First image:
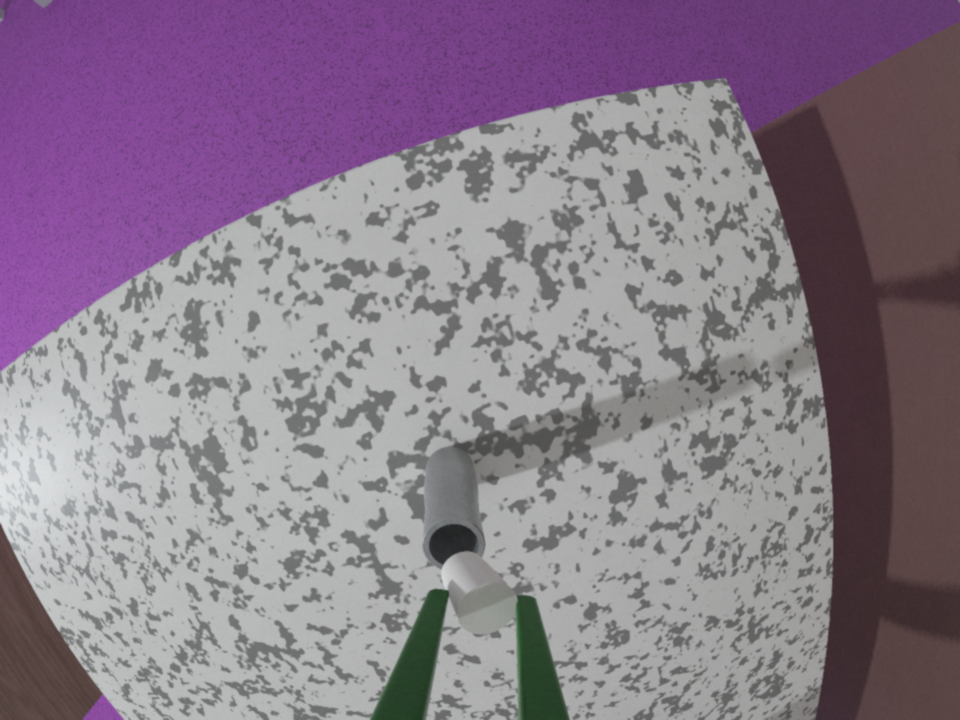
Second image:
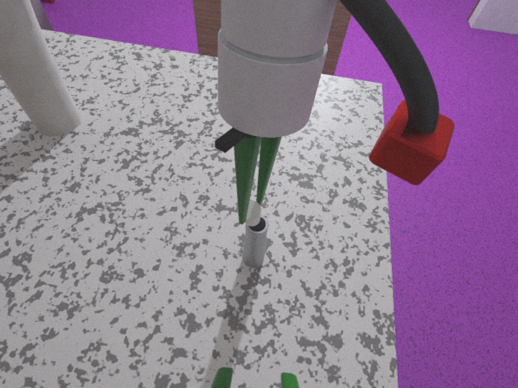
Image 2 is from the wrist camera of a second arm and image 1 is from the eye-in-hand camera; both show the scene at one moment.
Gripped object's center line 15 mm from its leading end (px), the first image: [476, 591]
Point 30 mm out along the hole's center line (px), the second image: [258, 209]
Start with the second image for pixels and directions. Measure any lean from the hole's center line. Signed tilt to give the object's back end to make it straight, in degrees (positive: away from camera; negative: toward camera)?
+14°
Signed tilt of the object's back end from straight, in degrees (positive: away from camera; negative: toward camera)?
-14°
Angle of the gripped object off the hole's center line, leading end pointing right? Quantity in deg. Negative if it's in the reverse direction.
+4
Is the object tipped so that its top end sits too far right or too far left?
left
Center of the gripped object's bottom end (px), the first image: [463, 571]
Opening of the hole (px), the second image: [257, 223]
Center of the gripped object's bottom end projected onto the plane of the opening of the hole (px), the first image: [462, 556]
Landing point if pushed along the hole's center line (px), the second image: [251, 223]
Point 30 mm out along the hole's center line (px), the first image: [456, 588]
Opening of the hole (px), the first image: [453, 545]
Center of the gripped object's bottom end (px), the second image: [252, 218]
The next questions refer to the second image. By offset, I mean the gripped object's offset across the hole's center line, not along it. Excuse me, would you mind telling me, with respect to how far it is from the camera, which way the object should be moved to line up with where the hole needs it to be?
Farther from the camera
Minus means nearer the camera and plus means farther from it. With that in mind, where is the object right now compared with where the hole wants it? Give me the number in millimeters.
-1 mm
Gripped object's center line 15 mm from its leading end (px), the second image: [251, 214]
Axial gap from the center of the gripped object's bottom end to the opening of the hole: 12 mm
